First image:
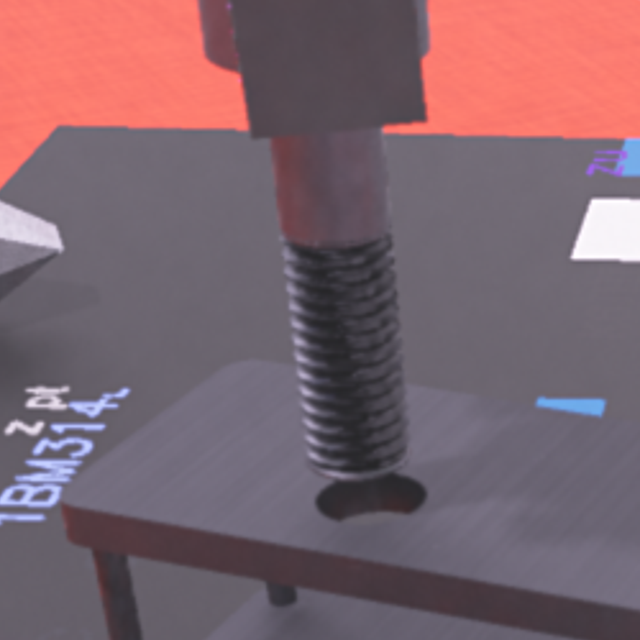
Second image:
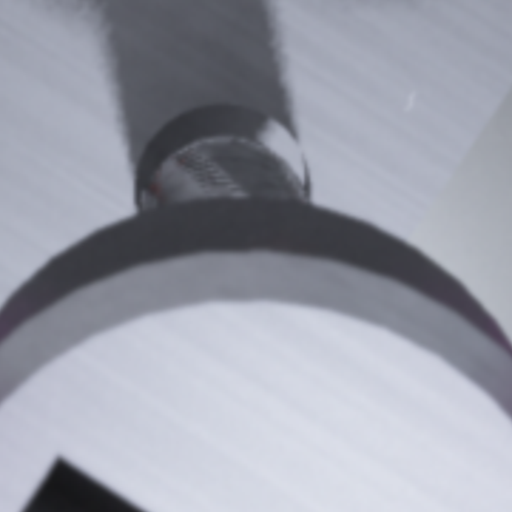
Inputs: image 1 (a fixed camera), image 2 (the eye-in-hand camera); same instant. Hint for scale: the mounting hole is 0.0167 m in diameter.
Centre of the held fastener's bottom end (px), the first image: (358, 460)
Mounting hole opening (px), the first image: (371, 497)
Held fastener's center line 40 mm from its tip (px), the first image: (333, 203)
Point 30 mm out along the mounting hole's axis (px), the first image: (348, 314)
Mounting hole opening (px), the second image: (222, 191)
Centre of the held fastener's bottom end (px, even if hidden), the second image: (225, 221)
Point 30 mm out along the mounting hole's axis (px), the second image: (236, 283)
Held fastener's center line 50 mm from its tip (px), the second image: (237, 417)
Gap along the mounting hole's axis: 0.0066 m
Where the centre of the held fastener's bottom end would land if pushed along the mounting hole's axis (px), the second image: (223, 203)
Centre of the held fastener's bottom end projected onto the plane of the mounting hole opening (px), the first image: (363, 499)
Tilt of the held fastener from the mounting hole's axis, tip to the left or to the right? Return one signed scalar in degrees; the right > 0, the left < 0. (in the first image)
-1
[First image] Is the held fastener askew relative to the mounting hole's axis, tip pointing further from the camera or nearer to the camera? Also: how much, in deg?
Nearer, 1 degree
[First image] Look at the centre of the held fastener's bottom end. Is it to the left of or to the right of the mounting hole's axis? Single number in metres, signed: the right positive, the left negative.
-0.0012
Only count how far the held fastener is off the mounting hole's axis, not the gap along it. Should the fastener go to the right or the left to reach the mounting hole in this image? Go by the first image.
The right
